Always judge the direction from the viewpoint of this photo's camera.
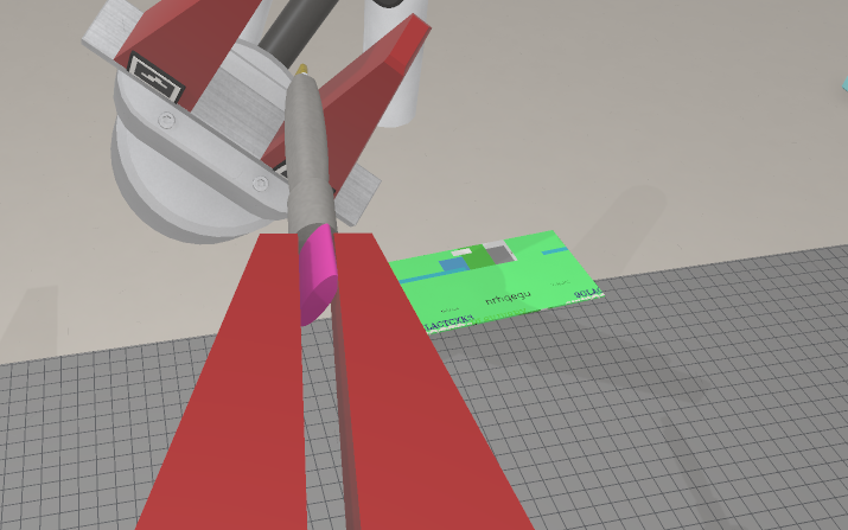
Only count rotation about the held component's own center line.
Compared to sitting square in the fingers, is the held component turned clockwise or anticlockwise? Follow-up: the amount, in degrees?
26.7° clockwise

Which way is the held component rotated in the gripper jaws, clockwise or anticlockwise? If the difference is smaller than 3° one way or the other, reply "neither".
Clockwise
